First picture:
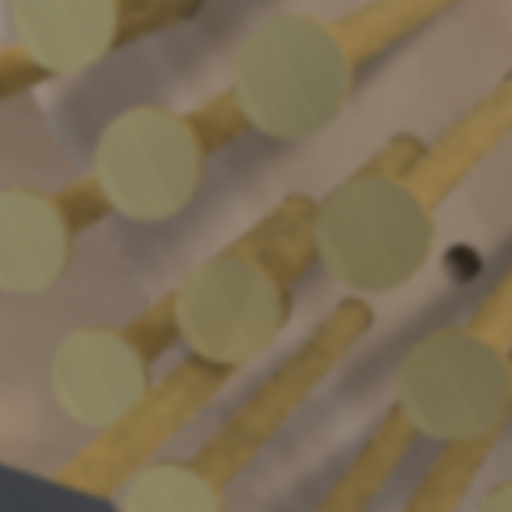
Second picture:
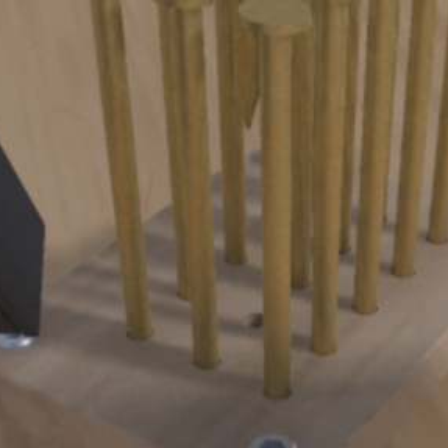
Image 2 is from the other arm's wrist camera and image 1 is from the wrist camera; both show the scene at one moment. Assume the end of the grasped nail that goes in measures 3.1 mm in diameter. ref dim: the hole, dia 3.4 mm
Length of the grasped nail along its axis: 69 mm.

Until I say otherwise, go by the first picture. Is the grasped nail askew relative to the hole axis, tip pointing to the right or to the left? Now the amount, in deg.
0 degrees
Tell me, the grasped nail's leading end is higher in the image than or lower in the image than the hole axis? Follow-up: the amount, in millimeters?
Higher, 2.5 mm
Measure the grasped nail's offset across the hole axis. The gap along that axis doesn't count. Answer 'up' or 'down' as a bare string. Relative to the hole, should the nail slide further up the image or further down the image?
down
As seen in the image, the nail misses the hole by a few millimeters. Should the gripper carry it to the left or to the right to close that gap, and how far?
To the right, 8.4 mm
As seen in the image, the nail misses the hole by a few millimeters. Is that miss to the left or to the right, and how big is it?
To the left, 8.4 mm
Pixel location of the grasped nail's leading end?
(289, 292)
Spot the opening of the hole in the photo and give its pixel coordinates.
(461, 263)
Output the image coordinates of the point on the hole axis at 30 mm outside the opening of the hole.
(367, 376)
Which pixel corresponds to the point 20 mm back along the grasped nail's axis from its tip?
(199, 376)
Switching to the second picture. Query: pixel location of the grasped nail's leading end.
(248, 128)
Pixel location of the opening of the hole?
(255, 320)
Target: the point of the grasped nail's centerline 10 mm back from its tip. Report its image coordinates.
(246, 48)
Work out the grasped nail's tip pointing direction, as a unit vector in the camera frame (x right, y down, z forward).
[-0.05, 0.75, 0.66]
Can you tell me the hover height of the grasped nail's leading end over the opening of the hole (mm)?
22.1 mm
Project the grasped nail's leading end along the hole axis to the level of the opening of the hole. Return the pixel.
(251, 281)
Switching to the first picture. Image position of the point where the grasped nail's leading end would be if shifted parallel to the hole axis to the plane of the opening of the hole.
(366, 220)
